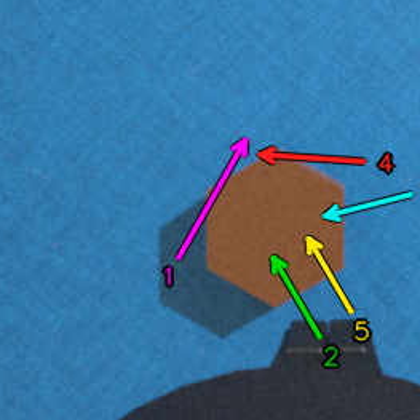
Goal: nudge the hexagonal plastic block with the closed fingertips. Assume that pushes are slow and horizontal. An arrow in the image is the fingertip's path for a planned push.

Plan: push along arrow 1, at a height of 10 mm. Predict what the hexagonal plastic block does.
It slides, and turns clockwise by about 25° (seen from above).
